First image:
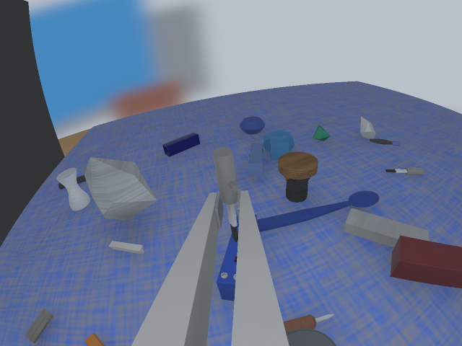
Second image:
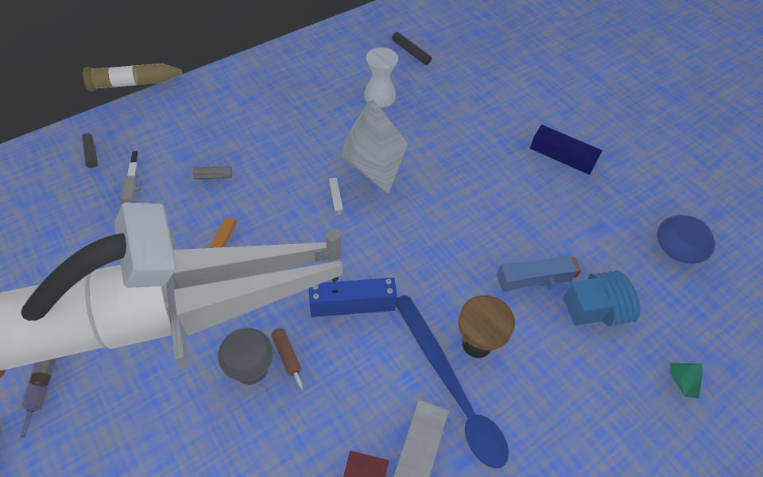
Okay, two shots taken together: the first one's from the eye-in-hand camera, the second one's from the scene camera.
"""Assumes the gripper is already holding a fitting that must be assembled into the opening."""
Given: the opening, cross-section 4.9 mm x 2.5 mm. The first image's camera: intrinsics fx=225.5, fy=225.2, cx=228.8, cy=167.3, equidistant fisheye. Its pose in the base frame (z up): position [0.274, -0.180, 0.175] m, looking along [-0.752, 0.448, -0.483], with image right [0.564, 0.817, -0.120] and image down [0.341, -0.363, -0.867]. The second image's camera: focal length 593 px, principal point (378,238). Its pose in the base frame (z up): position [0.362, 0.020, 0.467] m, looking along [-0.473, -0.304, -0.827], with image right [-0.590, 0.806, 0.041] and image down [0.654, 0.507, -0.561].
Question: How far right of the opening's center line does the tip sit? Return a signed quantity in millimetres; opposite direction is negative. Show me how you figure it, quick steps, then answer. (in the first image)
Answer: Tip at (235,239), opening at (236,259)
Gap along the axis ≈ 20.6 mm
Pushed straight in, it lands at (238,258)
Its miss has a component of 2.1 px right
Scale that way ≈ 1.41 px/mm
Offset = 2.1 / 1.41 = 1.5 mm
Answer: 1.5

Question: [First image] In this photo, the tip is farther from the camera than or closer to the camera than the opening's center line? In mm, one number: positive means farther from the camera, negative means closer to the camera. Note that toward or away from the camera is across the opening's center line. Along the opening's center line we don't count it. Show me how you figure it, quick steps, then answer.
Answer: The first image: tip at (235,239), opening at (236,259)
The second image: tip at (335,280), opening at (334,291)
Let g be the gap along the axis, d the offset away from the first image's camera, and s the offset to the right in the first image
s ≈ 1.5 mm
In the first image it looks 12.8 mm out along the axis: 0.61 g + 0.79 d - 0.01 s = 12.8
In the second image it looks 0.8 mm across the axis (right is positive): 0.94 d + 0.35 s = 0.8
Solving: g = 20.6 mm, d = 0.3 mm
Answer: 0.3
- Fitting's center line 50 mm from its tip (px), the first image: (225,174)
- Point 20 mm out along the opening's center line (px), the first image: (233,240)
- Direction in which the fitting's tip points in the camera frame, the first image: [0.12, 0.87, 0.48]
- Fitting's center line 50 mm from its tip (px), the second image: (334,244)
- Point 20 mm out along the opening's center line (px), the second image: (334,279)
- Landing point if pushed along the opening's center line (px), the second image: (335,292)

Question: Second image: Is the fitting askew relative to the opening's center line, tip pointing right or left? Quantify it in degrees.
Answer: 0°

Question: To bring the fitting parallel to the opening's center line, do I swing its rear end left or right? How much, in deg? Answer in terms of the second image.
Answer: 0°

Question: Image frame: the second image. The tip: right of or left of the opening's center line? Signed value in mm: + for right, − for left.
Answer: 0.8
